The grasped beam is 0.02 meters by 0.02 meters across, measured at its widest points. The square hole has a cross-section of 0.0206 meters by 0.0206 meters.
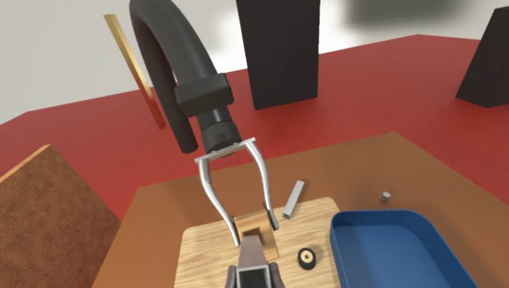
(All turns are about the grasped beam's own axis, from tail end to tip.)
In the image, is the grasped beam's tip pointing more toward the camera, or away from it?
Away
